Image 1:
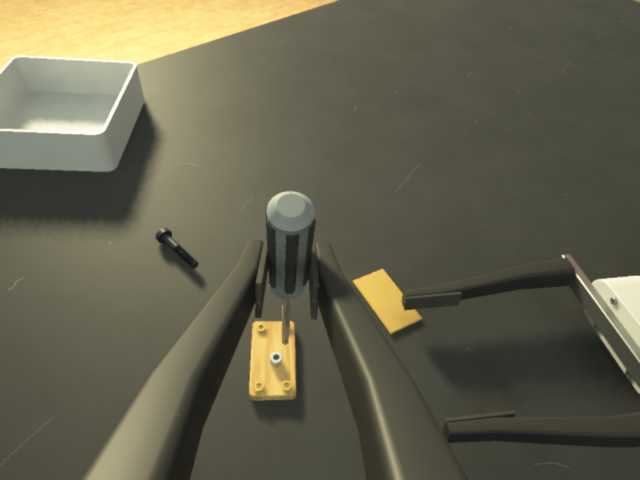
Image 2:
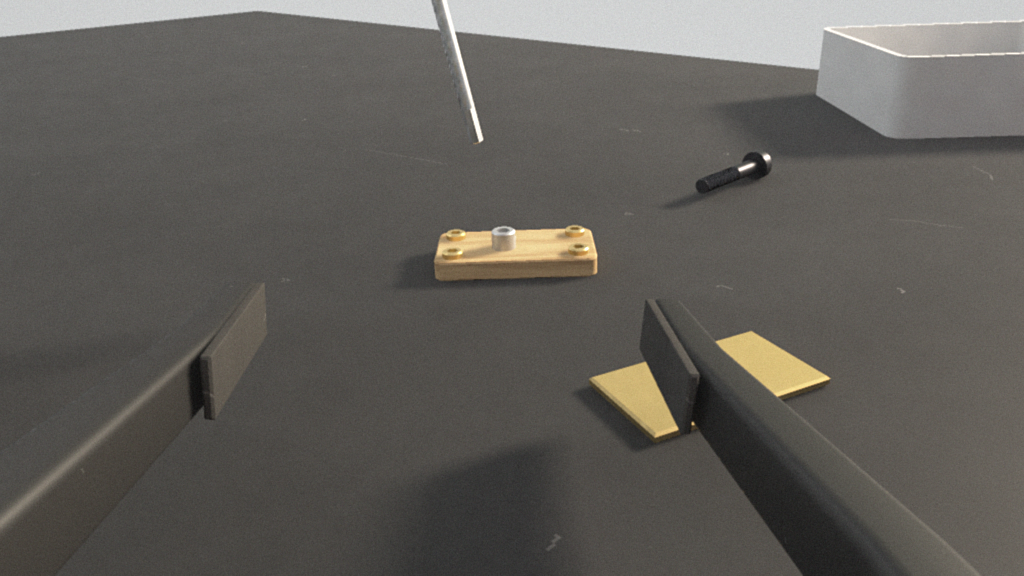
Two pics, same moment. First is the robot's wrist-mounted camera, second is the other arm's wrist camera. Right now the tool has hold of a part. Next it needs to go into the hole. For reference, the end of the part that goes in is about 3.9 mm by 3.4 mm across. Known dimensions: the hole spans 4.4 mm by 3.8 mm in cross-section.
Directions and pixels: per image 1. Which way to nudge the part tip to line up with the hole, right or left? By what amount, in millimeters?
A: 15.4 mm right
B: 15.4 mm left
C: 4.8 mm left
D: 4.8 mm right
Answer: C

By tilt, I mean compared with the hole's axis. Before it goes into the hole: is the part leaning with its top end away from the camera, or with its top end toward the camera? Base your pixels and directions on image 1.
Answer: toward

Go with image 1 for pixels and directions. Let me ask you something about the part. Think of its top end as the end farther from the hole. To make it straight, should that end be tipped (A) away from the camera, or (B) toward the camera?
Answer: A

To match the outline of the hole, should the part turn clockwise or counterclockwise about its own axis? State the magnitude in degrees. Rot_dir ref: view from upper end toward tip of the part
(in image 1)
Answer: Can't tell exactly from this view: probably between 27° clockwise and 8° counterclockwise. A closer look or another angle would help.

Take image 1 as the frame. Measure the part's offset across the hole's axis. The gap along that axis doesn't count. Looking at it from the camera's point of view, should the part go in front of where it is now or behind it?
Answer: behind

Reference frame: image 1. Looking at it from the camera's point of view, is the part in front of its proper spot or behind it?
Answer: front
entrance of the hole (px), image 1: (276, 357)
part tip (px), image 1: (285, 341)
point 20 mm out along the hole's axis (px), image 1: (276, 339)
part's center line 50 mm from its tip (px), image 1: (286, 306)
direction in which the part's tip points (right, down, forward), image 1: [-0.08, 0.50, 0.86]
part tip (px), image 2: (476, 142)
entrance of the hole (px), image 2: (503, 230)
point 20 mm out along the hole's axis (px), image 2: (500, 167)
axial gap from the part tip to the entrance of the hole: 29.2 mm
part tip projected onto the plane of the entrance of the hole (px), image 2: (482, 236)
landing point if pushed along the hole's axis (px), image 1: (284, 367)
